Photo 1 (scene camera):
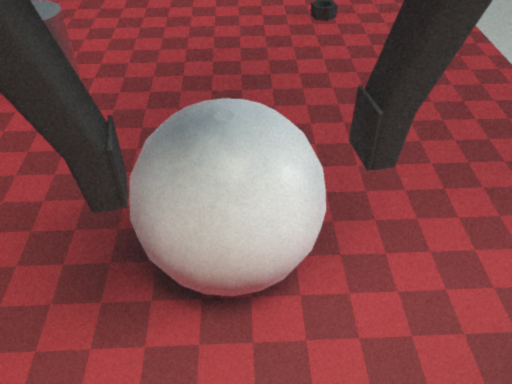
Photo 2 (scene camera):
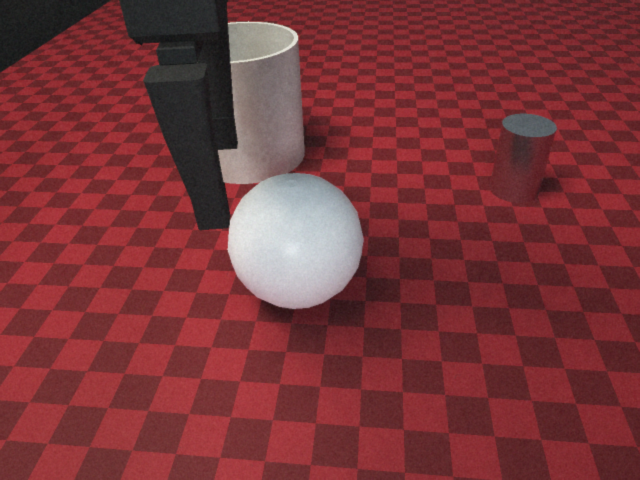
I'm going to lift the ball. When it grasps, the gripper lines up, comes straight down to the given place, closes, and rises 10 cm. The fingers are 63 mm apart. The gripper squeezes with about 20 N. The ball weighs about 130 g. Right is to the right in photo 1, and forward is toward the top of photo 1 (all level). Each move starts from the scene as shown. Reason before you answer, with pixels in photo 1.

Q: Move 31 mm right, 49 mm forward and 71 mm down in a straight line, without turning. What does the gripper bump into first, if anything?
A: Path of the gripper's tip: (246, 171) to (319, 221)
Height above the table: 79 mm to 8 mm
After 24 mm, a finger hits the ball at (170, 191).
Answer: The ball

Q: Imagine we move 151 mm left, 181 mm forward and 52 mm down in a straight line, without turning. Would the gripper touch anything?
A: Path of the gripper's tip: (246, 171) to (13, 47)
Height above the table: 79 mm to 27 mm
After 39 mm, a finger hits the ball at (269, 122).
Answer: Yes
